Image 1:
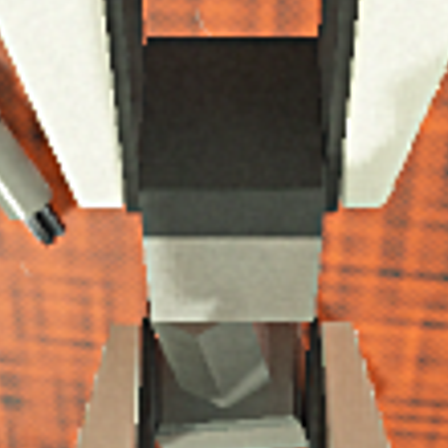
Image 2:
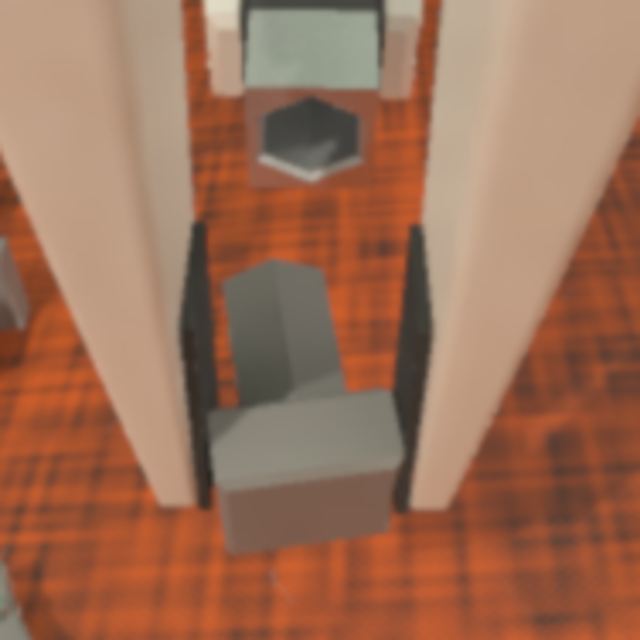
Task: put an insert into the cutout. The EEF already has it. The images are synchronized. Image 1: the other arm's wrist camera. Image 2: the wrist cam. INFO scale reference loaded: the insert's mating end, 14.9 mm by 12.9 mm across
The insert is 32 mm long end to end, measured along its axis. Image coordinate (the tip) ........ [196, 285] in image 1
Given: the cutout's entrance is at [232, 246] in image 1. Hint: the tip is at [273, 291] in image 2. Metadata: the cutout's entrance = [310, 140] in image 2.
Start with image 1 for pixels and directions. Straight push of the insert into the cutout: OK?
Not yet. Tilt the insert's tail end 9.5 degrees left, pivoting on its tip. Move the insert 4.4 mm right and 7.7 mm toward the camera. Then slide it straight in.
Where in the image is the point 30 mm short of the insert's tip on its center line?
[235, 386]
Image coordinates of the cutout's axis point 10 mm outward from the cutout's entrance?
[232, 292]
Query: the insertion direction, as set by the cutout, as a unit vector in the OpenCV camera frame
[0.01, -0.63, -0.77]
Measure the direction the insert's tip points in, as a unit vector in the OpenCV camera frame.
[-0.15, -0.61, -0.78]
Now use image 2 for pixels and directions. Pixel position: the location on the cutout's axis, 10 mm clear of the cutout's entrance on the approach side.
[310, 194]
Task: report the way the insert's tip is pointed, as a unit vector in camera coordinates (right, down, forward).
[-0.15, -0.89, 0.42]
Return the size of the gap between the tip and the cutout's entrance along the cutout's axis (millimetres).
20.5 mm
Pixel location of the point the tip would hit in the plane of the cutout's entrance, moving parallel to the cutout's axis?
[277, 176]
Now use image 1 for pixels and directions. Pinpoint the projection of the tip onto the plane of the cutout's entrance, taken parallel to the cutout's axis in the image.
[192, 192]
